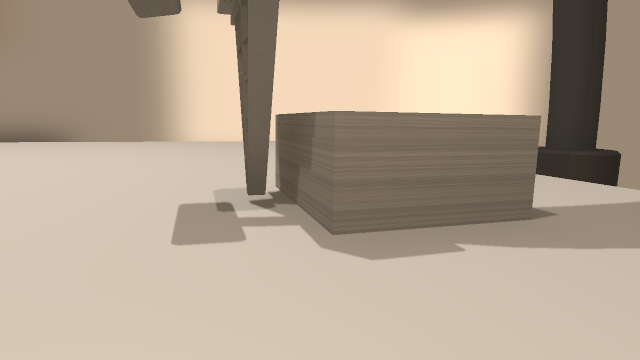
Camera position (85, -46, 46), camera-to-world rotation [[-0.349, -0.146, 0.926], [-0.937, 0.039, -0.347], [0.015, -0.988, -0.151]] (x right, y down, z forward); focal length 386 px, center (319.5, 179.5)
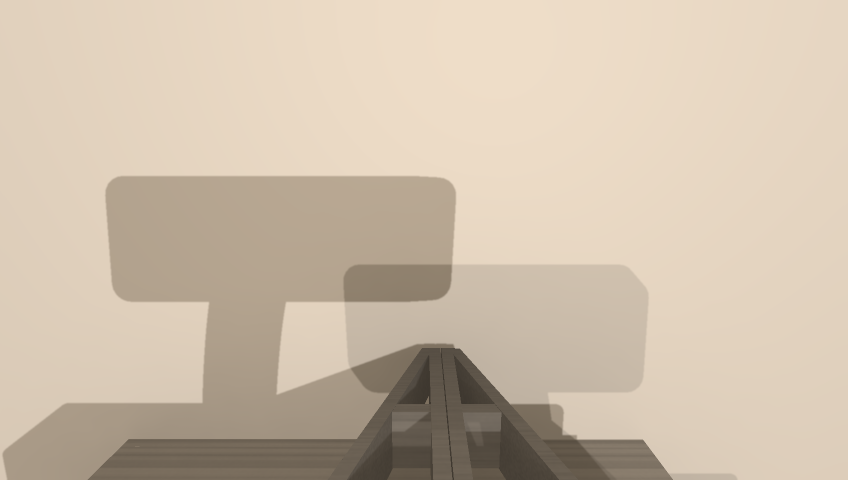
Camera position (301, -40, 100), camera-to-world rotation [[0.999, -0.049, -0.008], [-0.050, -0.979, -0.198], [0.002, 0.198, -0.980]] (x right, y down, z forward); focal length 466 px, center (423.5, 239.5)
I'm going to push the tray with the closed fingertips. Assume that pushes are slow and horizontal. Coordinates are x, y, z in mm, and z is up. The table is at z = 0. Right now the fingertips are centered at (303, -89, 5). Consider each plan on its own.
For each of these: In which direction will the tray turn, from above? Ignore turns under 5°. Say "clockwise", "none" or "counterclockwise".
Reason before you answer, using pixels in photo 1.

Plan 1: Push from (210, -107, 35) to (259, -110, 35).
Center of mass: (380, 168)
Path: (358, 153) to (317, 145)
Looking along the push, its line passes 49 mm left of the center of mass.
Pushing on the left turns it clockwise.
Answer: clockwise

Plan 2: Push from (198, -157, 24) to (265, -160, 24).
Center of mass: (380, 168)
Path: (489, 183) to (400, 163)
Looking along the push, its line passes 1 mm right of the center of mass.
That leaves almost no lever to turn it.
Answer: none

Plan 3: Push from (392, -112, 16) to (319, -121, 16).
Center of mass: (380, 168)
Path: (263, 158) to (300, 168)
Looking along the push, its line passes 36 mm right of the center of mass.
Pushing on the right turns it counterclockwise.
Answer: counterclockwise
